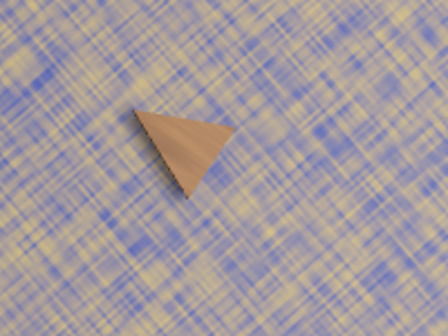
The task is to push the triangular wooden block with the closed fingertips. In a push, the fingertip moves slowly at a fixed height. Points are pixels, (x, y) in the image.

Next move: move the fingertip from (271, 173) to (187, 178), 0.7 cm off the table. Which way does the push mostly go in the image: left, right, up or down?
left

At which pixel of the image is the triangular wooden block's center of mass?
(185, 146)

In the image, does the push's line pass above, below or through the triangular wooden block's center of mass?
Below it

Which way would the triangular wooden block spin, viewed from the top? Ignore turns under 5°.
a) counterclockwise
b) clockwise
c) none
b
